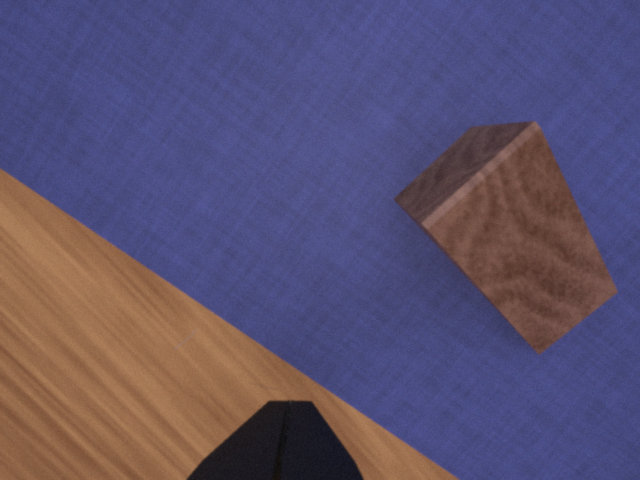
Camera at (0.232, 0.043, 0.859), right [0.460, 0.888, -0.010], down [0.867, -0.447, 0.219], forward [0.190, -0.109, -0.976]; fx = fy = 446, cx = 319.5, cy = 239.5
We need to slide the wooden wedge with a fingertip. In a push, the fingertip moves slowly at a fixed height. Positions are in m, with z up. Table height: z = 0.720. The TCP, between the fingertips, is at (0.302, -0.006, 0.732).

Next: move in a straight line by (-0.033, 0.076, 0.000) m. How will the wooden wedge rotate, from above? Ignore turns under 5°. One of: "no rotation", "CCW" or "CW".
CW

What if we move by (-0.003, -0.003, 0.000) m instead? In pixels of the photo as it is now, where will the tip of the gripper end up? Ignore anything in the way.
(277, 407)

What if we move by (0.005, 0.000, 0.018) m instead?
(295, 463)

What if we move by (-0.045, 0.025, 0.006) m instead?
(290, 262)
